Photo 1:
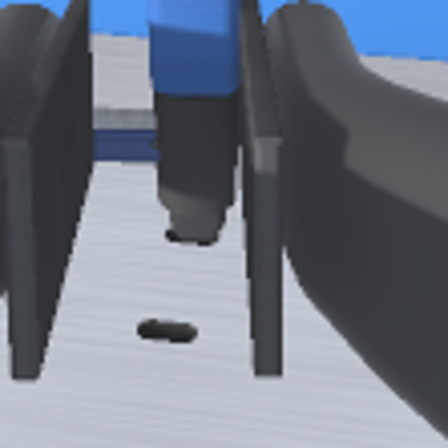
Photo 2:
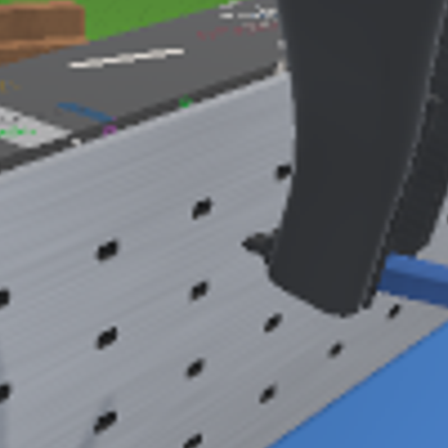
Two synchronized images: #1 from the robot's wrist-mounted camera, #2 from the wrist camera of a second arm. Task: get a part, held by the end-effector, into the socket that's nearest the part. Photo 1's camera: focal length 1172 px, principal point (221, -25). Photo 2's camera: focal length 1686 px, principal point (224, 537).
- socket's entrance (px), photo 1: (167, 331)
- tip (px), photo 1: (197, 235)
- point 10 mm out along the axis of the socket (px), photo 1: (164, 253)
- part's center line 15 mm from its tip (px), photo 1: (195, 105)
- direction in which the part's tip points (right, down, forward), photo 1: [0.00, 0.88, 0.48]
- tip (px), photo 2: (248, 240)
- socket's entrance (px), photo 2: (202, 208)
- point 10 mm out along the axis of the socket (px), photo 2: (255, 220)
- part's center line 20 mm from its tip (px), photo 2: (360, 266)
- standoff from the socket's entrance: 10 mm
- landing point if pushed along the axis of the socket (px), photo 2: (192, 228)
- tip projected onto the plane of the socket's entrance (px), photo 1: (199, 315)

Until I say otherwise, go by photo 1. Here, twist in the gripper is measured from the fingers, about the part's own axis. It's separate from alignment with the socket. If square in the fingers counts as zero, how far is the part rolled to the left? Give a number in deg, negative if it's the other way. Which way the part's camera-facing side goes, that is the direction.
4

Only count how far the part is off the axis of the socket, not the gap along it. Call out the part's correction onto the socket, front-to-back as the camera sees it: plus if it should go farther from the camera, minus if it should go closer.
-2 mm

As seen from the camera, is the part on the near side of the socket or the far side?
far

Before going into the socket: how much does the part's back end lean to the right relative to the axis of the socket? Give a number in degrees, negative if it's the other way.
0

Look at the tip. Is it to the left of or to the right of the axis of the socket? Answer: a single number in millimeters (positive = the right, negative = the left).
3

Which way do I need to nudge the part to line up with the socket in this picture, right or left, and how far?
Left, 3 mm
